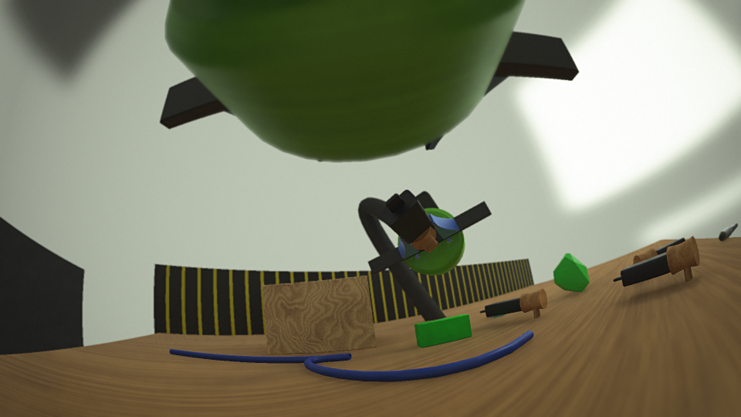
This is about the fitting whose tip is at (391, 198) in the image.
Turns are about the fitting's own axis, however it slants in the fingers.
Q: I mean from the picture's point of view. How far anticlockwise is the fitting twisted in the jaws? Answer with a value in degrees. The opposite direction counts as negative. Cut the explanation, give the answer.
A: 15
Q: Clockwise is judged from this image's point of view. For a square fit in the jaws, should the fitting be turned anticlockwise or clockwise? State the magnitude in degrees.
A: clockwise, 15°
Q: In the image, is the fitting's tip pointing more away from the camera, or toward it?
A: toward
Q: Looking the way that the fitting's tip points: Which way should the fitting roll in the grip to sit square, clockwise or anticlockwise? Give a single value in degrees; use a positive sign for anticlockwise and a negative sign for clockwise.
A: 15
